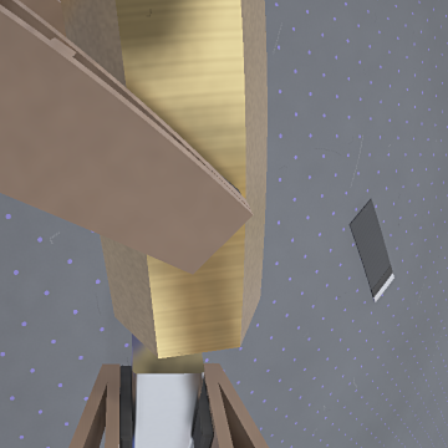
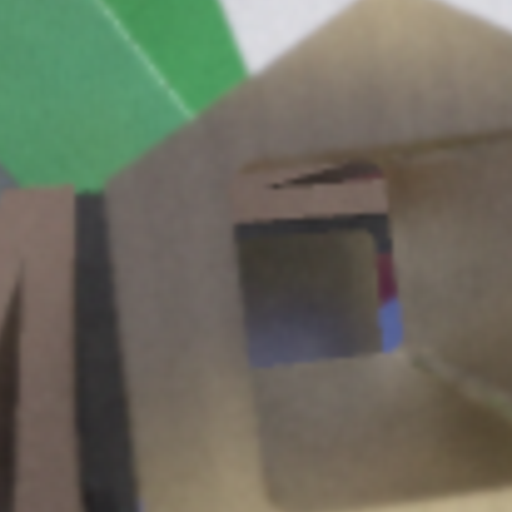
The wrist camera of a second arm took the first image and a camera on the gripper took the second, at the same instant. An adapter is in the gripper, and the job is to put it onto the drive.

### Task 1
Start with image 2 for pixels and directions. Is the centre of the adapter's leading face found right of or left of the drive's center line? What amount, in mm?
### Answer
left, 0.2 mm
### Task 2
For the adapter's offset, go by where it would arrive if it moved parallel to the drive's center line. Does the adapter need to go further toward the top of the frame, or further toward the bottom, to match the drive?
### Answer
Further toward the bottom
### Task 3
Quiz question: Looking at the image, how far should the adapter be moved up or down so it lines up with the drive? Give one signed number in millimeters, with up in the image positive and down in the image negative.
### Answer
-2.4 mm
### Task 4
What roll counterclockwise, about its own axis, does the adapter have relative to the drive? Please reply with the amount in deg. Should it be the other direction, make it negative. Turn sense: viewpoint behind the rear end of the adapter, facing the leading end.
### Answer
3
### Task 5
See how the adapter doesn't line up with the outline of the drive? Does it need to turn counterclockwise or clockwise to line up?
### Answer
clockwise
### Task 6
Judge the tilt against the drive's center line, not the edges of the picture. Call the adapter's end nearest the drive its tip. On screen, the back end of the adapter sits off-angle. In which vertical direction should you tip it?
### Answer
Up
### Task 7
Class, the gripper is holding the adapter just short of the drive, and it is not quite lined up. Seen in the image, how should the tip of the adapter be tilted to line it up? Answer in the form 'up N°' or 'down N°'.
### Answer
down 7°
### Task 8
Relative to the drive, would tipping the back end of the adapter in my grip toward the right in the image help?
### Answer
No
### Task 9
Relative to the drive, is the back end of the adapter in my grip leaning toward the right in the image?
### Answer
Yes
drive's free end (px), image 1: (166, 348)
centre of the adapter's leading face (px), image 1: (188, 309)
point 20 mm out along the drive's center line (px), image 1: (176, 217)
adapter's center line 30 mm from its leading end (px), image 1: (172, 68)
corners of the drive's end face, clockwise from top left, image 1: (131, 326), (196, 326), (205, 373), (132, 374)
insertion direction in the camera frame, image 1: [-0.02, 0.81, 0.58]
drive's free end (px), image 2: (293, 321)
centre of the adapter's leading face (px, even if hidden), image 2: (296, 266)
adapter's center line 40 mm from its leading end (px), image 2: (412, 314)
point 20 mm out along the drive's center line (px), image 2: (315, 295)
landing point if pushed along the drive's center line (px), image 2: (290, 277)
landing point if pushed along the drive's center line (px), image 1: (184, 348)
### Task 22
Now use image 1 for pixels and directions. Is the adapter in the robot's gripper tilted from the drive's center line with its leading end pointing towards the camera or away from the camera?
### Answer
away
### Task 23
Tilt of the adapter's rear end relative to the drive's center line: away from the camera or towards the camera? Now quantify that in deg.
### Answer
towards, 2°
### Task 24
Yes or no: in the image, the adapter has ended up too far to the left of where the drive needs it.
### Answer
No
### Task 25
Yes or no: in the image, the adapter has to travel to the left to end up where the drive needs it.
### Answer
Yes
